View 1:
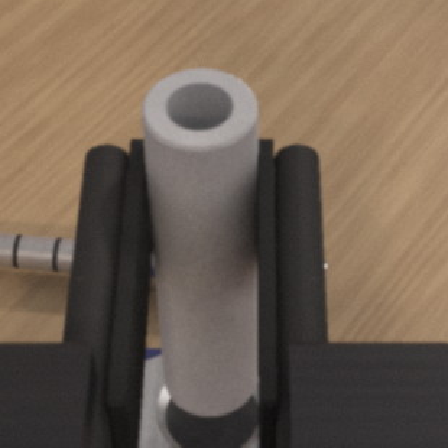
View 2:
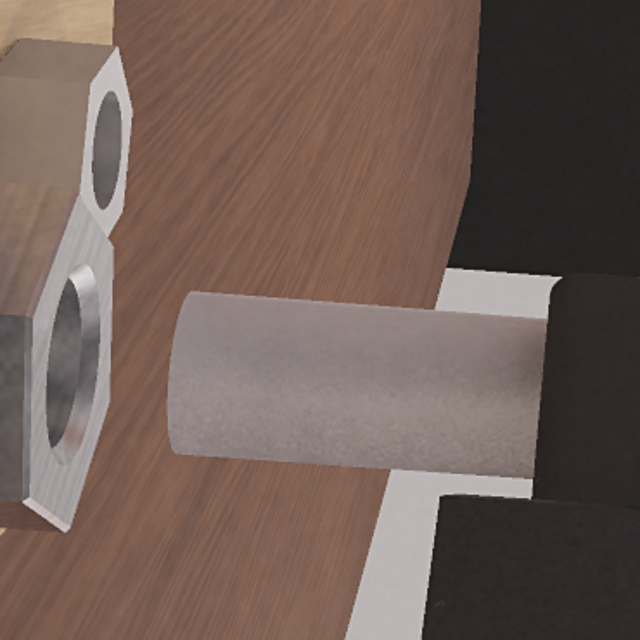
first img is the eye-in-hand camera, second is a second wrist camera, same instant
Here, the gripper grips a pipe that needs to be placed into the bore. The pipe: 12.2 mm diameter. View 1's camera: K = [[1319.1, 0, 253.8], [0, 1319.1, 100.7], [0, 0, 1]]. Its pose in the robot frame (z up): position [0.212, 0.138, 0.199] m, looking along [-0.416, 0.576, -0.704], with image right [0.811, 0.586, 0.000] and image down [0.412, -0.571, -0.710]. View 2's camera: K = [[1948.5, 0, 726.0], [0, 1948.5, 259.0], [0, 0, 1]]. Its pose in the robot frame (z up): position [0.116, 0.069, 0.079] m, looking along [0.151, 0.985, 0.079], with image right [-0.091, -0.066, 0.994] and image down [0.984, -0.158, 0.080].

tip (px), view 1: [210, 375]
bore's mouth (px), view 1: [211, 409]
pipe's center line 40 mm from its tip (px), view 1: [202, 170]
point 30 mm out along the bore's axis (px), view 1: [206, 272]
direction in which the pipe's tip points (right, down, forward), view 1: [0.00, 0.71, 0.70]
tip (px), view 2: [185, 372]
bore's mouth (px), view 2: [74, 364]
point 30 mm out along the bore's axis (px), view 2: [480, 394]
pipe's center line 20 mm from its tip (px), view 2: [454, 392]
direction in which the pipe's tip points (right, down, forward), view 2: [-0.99, -0.08, -0.08]
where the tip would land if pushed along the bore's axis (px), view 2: [74, 364]
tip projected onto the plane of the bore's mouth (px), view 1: [212, 409]
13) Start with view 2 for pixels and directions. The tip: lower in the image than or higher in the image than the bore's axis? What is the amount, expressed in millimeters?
0.0 mm
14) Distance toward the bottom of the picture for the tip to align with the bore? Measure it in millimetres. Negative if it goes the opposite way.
0.0
